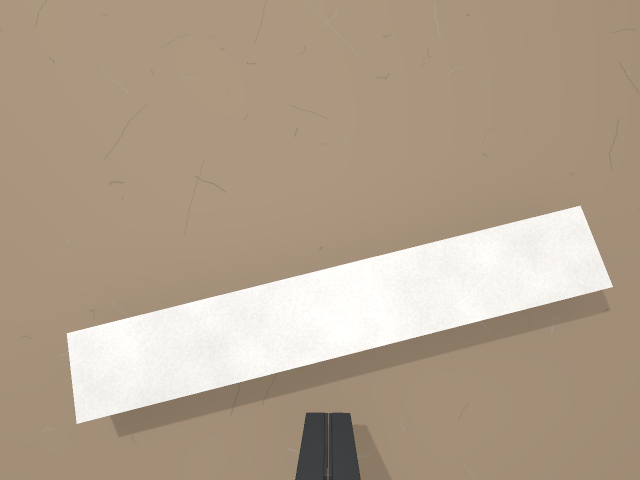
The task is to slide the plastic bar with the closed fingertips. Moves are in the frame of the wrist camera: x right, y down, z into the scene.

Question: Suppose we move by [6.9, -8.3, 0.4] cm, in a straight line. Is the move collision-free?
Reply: No
